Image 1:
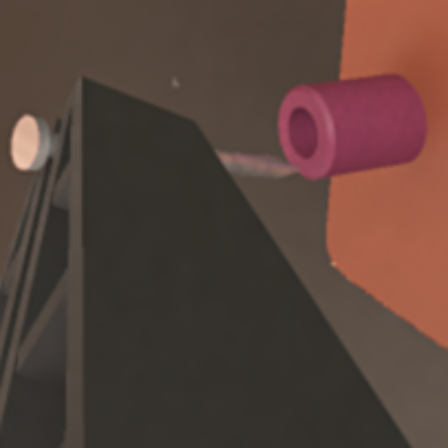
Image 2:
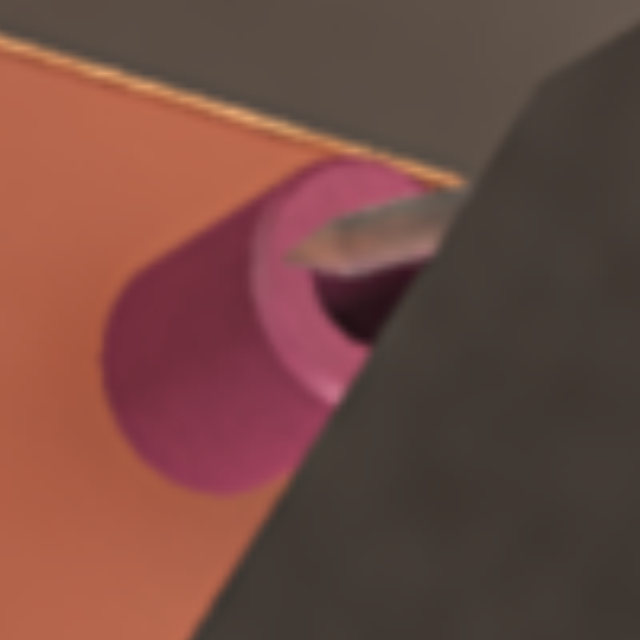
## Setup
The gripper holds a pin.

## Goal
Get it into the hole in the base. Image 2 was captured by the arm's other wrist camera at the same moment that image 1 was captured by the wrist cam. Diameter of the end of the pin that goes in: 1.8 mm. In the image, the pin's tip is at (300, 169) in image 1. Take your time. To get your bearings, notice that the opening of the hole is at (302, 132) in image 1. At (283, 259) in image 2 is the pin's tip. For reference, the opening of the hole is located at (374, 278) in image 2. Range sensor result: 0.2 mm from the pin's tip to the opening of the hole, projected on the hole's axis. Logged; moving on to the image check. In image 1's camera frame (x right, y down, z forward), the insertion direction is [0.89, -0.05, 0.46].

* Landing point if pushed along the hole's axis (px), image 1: (301, 169)
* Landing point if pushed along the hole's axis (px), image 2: (280, 261)

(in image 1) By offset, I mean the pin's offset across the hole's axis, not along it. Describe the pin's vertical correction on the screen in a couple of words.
Move it up

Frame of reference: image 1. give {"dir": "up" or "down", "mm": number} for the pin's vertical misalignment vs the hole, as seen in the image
{"dir": "down", "mm": 3}

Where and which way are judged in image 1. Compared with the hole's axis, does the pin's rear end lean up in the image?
Yes

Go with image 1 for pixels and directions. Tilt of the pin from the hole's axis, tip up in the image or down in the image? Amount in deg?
Down, 11°
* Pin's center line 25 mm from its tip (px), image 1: (54, 145)

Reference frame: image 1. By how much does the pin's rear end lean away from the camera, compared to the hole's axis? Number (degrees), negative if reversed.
-9

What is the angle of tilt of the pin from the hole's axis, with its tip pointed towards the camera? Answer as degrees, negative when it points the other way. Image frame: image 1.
-9

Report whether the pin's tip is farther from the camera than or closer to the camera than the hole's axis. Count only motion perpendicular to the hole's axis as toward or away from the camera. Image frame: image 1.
Farther

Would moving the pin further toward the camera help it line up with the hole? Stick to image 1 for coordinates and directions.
Yes
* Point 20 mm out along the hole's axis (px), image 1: (95, 164)
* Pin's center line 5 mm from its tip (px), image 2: (399, 230)
